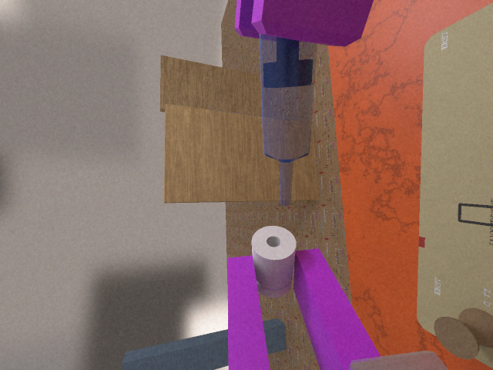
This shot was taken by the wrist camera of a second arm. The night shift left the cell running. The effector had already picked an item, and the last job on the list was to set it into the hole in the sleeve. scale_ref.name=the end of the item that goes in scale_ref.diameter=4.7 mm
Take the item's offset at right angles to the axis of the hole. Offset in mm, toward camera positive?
-5.4 mm
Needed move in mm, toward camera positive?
5.4 mm
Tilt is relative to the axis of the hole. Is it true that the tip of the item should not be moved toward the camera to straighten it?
Yes
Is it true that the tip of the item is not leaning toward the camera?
No
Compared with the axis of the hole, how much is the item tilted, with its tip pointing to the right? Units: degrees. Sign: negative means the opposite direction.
2.3
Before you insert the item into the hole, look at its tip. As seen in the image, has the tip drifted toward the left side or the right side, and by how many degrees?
The right side, 2.3 degrees
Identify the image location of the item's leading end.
[285, 203]
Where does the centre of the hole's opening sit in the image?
[273, 241]
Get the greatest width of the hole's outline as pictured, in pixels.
14 px
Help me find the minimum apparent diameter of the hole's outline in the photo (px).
11 px
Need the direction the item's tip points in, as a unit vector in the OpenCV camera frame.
[0.07, 0.89, 0.45]
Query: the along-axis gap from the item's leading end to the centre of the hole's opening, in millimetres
14.6 mm
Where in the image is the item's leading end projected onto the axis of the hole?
[274, 212]
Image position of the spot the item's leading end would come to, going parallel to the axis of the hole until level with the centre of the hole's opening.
[283, 231]
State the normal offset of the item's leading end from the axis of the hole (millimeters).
6.6 mm
